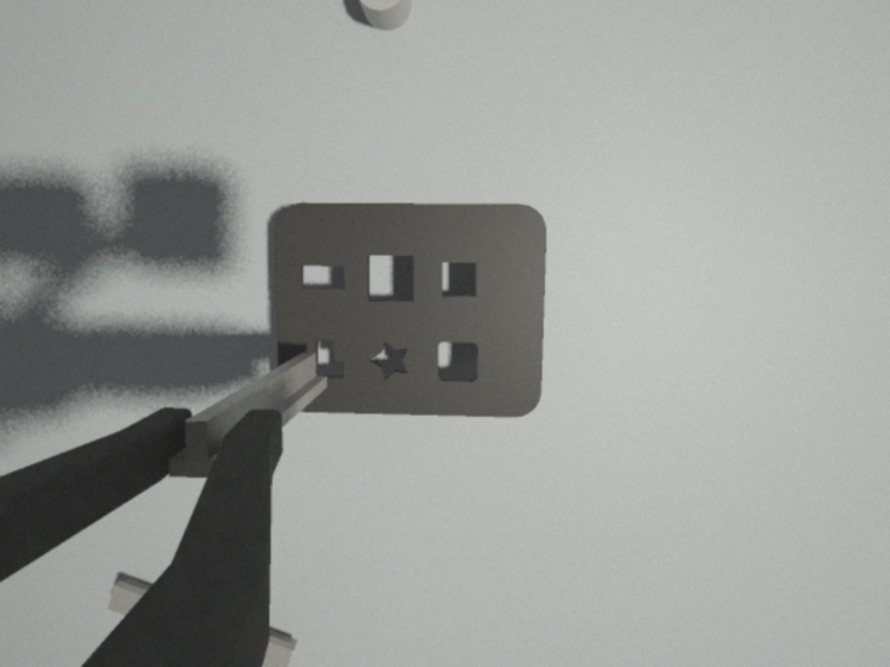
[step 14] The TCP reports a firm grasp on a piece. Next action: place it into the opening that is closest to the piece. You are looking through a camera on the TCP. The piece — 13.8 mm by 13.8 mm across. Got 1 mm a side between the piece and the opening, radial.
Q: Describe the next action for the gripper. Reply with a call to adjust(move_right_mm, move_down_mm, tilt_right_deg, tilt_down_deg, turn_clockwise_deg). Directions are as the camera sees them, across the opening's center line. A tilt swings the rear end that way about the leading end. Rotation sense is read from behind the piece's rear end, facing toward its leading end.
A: adjust(0.4, -0.4, 0, 0, 0)
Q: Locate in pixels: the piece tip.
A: (309, 369)
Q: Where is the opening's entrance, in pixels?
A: (323, 359)
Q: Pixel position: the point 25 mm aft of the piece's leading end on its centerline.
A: (290, 383)
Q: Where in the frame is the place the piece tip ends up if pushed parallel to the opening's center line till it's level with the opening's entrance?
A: (322, 360)
